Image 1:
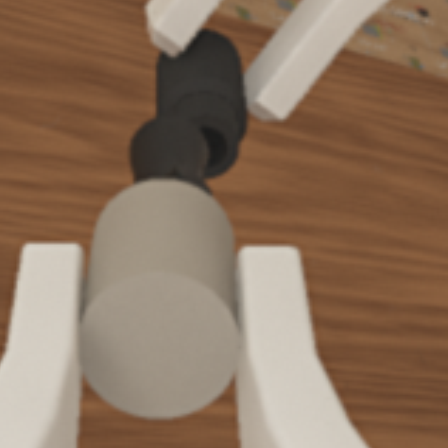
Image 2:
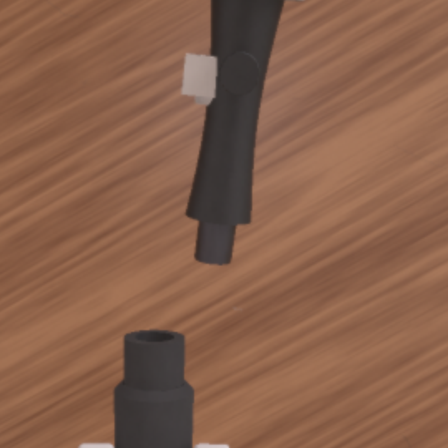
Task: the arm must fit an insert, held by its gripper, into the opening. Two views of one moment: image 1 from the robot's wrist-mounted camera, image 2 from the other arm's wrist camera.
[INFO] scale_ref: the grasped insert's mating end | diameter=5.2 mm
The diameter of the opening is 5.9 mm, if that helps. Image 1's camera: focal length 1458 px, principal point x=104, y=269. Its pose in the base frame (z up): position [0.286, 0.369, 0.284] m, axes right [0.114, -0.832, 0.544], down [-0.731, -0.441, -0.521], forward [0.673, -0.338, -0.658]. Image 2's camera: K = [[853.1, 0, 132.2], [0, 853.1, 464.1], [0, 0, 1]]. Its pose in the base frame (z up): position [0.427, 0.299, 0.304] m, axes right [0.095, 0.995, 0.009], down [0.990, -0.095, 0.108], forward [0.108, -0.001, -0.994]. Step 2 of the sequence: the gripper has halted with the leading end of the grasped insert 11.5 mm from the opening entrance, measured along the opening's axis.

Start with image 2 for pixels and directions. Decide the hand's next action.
Tilt the insert's back end 6 degrees left and 4 degrees farther from the camera, pivoting on its leading end. Shift the insert 8.1 mm left and 2.6 mm farther from the camera. Then push it straight in.
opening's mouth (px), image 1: x=204, y=147
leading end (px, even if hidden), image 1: x=169, y=137
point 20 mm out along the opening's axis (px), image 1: x=209, y=225
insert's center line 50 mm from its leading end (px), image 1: x=159, y=326
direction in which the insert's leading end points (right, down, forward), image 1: [0.06, -0.41, 0.91]
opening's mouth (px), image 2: x=154, y=336
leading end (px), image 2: x=212, y=260
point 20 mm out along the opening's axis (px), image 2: x=155, y=194
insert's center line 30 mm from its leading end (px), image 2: x=245, y=16
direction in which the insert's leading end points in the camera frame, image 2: [-0.09, 0.89, 0.45]
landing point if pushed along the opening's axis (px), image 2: x=209, y=341
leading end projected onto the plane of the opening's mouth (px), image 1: x=168, y=96
